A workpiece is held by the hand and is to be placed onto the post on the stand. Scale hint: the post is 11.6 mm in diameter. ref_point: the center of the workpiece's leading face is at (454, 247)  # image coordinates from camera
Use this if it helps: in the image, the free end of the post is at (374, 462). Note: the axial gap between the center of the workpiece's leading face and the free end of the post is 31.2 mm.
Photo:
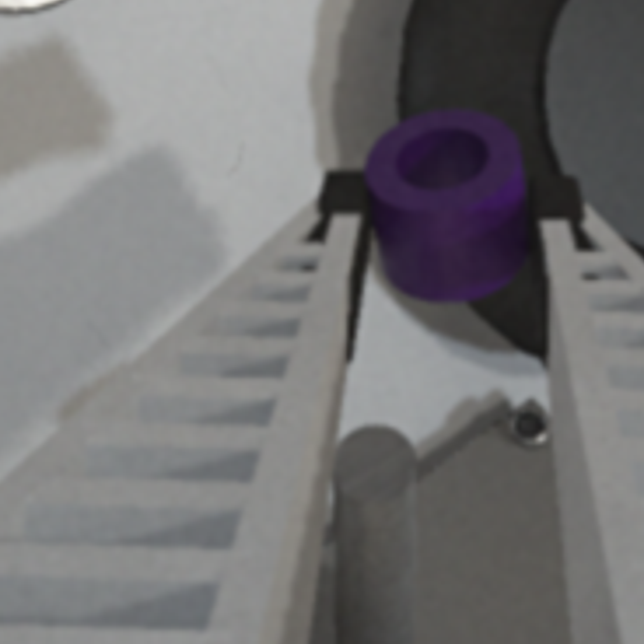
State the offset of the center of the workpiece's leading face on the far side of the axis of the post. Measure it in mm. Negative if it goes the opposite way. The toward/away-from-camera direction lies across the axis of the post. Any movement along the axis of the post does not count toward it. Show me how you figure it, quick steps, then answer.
Leading end at (454, 247), post at (374, 462)
Gap along the axis ≈ 31.2 mm
Pushed straight on, it lands at (450, 415)
Its miss has a component of 47.5 px away from the camera
Scale that way ≈ 6.59 px/mm
Offset = 47.5 / 6.59 = 7.2 mm
So: +7.2

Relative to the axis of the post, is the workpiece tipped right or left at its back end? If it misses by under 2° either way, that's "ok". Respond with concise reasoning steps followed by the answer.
Leading end at (454, 247)
10 mm back along its center line: (445, 184)
If it were straight, that would be at (456, 188)
The difference has a component of 10.2 px left
At about 7.6 px/mm, that's 10.2 / 7.6 = 1.3 mm
Its back end leans asin(1.3 / 10) = 7° that way, so its leading end points right
So: left

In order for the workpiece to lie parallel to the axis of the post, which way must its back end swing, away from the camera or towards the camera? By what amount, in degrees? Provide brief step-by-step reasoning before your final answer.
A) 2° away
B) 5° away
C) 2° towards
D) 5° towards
Leading end at (454, 247)
10 mm back along its center line: (445, 184)
If it were straight, that would be at (456, 188)
The difference has a component of 5.3 px away from the camera
At about 5.67 px/mm, that's 5.3 / 5.67 = 0.9 mm
Its back end leans asin(0.9 / 10) = 5° that way, so its leading end points towards the camera
So: D
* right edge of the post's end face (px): (416, 462)
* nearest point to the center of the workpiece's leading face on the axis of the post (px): (374, 291)
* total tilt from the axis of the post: 9°
